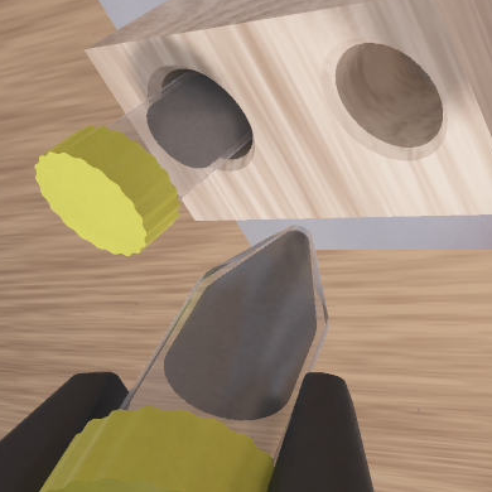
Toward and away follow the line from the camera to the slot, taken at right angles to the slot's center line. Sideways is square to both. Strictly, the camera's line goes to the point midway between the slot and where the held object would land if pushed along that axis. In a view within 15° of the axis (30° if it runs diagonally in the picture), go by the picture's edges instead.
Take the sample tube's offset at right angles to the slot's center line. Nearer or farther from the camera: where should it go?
nearer
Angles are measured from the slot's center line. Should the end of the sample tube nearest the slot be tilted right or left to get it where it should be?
right
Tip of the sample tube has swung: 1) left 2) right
1
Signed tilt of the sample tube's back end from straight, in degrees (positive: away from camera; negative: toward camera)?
-15.5°
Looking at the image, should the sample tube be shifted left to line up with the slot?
Yes
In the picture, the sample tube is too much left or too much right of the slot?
Too much right
